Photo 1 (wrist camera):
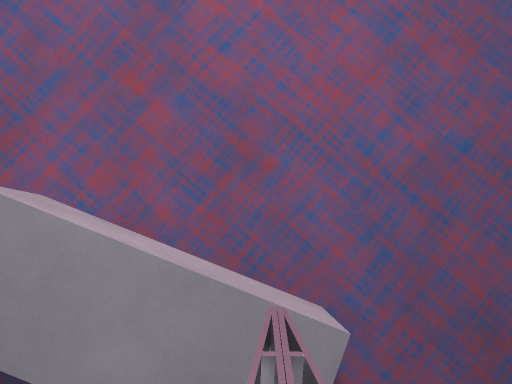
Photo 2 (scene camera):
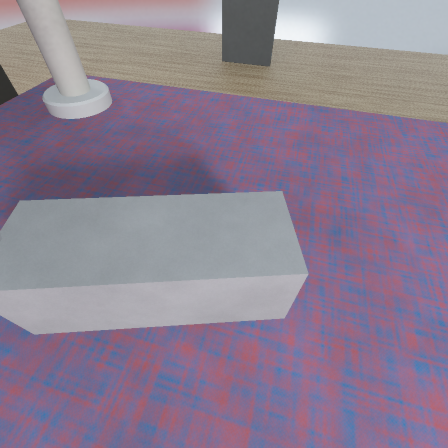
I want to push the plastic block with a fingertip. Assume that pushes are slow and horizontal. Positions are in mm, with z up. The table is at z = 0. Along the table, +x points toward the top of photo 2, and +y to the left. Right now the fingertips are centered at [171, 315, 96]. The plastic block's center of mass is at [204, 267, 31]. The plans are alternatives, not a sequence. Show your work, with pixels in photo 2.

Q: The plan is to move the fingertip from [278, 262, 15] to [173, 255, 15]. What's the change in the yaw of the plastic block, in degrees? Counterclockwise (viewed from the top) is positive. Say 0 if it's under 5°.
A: Center of mass: [158, 262]
Path: [180, 202] to [173, 319]
Looking along the push, its line passes 10 mm left of the center of mass.
Pushing on the left turns it clockwise.
Answer: -34

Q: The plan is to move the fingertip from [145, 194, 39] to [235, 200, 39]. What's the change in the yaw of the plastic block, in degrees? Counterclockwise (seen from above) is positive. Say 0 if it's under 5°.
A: Center of mass: [158, 262]
Path: [283, 358] to [255, 221]
Looking along the push, its line passes 68 mm right of the center of mass.
Pushing on the right turns it counterclockwise.
Answer: 38

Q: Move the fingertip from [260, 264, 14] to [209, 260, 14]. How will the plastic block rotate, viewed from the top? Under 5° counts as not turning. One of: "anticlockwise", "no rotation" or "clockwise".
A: Center of mass: [158, 262]
Path: [176, 217] to [173, 269]
Looking along the push, its line passes 7 mm left of the center of mass.
Pushing on the left turns it clockwise.
Answer: clockwise
